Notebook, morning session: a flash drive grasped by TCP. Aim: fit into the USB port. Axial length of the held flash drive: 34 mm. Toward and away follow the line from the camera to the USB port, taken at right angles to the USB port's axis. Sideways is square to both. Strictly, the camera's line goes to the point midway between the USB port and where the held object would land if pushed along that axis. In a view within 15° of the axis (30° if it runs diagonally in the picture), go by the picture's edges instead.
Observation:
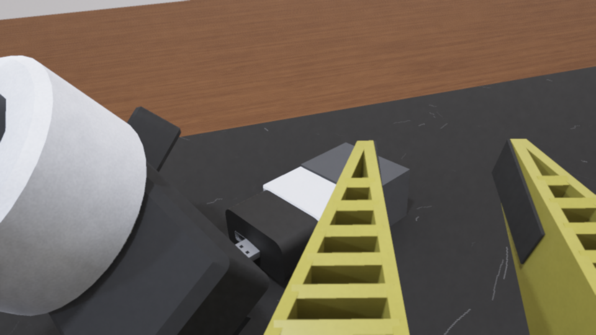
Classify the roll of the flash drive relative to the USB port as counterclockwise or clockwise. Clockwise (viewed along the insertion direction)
Clockwise
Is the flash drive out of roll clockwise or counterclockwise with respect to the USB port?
Clockwise
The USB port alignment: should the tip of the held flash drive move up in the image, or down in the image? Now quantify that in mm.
Up, 6.2 mm
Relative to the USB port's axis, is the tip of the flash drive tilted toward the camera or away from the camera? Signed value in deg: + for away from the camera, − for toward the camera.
-0.1
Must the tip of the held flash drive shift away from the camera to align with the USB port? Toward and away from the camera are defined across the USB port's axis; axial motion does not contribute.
Yes
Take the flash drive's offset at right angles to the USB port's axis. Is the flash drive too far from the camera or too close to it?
Too close to the camera, by 7.7 mm.
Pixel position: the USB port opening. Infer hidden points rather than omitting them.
[242, 240]
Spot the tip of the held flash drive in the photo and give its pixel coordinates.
[253, 247]
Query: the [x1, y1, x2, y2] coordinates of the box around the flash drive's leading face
[246, 238, 260, 256]
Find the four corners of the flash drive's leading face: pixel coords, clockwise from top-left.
[246, 238], [260, 250], [260, 256], [246, 244]
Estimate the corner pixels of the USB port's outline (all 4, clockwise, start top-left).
[235, 231], [249, 241], [250, 249], [236, 238]
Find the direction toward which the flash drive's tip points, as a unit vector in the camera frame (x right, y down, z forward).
[0.74, -0.36, 0.57]
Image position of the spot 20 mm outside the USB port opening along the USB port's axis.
[211, 257]
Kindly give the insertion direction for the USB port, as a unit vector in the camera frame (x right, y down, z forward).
[0.74, -0.36, 0.57]
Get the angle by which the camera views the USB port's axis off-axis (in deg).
65.7°
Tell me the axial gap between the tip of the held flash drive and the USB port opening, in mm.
0.2 mm
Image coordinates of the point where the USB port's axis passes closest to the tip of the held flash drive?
[242, 240]
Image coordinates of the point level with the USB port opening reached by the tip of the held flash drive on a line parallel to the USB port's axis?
[253, 247]
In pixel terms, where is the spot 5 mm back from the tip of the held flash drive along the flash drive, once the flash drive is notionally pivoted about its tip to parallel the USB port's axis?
[245, 251]
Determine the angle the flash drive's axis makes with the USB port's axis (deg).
0.2°
